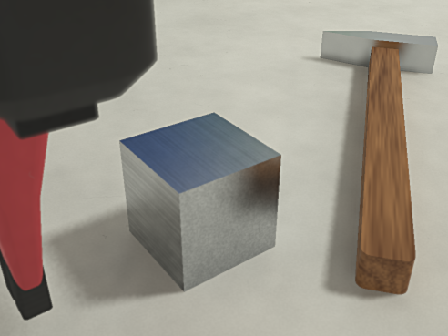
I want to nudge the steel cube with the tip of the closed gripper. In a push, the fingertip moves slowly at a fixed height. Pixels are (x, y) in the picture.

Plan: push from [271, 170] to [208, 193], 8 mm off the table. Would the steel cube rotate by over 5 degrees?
Yes.
